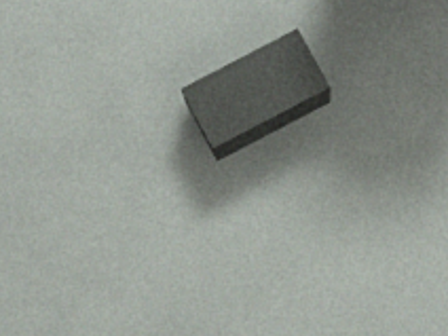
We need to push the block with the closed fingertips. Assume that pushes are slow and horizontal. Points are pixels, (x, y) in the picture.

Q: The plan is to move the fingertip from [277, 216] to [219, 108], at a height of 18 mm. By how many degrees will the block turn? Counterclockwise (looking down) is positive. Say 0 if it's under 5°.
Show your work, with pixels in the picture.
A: In the picture, it goes mostly up.
The center of mass is at [256, 95].
The push's line passes left of the center of mass.
Pushing up, left of the center of mass, turns it clockwise.
Answer: -44
